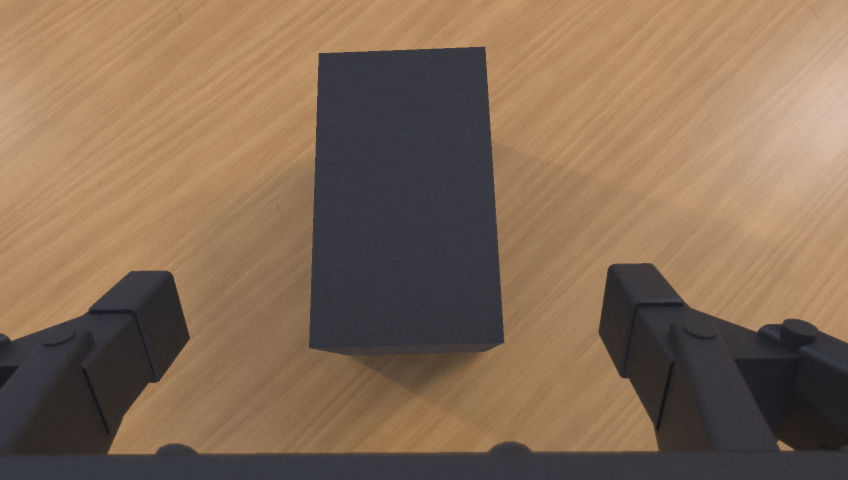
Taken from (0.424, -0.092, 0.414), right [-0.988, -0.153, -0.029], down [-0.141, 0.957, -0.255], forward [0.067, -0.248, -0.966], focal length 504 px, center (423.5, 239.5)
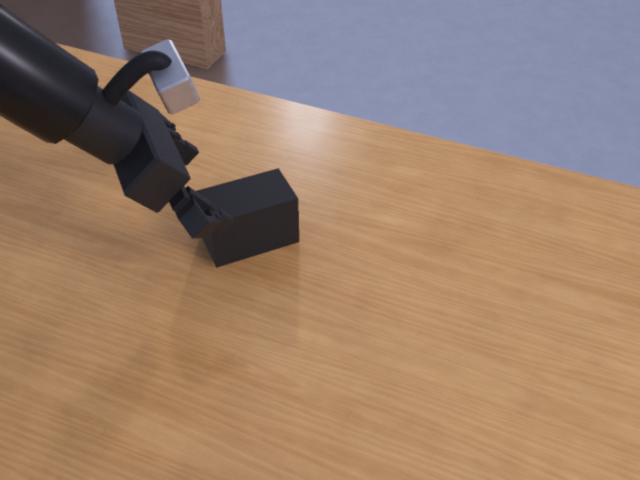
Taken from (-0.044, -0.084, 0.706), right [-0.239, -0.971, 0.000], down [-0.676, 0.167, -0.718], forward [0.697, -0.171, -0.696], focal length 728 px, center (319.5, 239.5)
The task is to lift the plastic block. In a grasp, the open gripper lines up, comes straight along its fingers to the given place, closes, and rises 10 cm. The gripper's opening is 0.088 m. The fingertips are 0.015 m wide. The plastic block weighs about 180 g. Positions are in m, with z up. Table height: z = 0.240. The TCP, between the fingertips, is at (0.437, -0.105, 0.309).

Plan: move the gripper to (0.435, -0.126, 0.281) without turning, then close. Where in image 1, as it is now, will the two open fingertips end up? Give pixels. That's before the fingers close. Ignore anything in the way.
(260, 243) and (582, 238)

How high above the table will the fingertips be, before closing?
0.041 m

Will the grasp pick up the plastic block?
Yes
